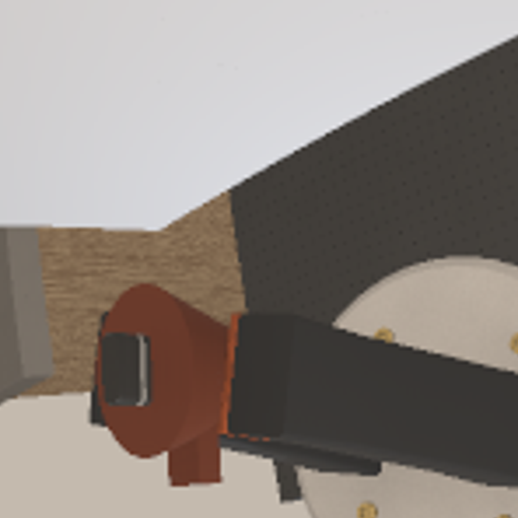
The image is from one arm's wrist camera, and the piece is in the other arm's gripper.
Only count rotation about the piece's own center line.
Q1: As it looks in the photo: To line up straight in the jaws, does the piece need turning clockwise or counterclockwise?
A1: clockwise
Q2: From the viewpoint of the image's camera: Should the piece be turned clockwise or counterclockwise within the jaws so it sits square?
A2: clockwise
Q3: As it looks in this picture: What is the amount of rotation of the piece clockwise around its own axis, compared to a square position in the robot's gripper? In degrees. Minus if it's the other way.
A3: -7
